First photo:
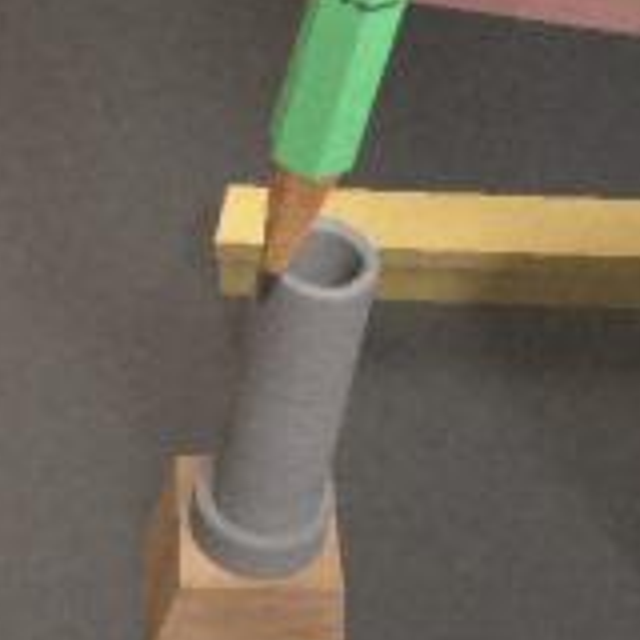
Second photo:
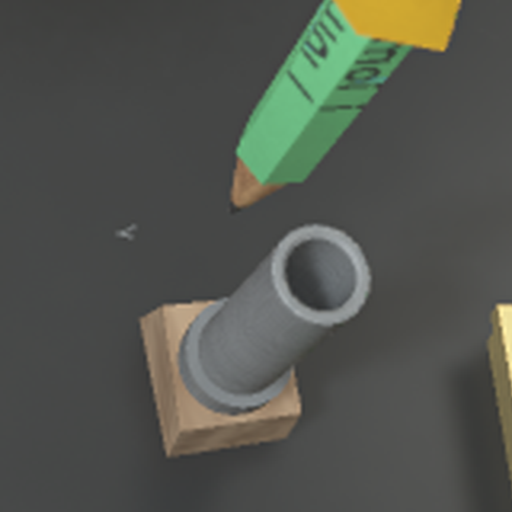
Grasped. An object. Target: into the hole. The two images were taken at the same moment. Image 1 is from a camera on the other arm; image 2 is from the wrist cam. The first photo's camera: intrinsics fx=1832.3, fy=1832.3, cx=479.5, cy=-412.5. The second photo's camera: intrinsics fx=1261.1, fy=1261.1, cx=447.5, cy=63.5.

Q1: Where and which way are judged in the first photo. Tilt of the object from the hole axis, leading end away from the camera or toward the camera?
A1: Away
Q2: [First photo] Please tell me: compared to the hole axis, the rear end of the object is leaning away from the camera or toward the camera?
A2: Toward
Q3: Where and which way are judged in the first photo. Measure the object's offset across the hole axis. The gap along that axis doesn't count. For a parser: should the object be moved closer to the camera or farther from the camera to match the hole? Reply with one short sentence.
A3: It should be moved farther from the camera.
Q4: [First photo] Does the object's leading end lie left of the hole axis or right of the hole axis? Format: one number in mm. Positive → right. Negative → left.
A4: -6
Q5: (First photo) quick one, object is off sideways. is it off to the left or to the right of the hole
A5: to the left
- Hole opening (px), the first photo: (322, 253)
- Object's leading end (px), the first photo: (262, 300)
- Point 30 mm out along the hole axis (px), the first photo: (368, 60)
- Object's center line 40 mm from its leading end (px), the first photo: (344, 39)
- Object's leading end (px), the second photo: (232, 210)
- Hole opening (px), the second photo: (323, 272)
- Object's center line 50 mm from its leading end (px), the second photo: (338, 63)
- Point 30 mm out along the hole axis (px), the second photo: (403, 195)
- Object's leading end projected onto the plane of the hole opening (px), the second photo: (225, 219)
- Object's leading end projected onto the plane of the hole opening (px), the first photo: (257, 324)
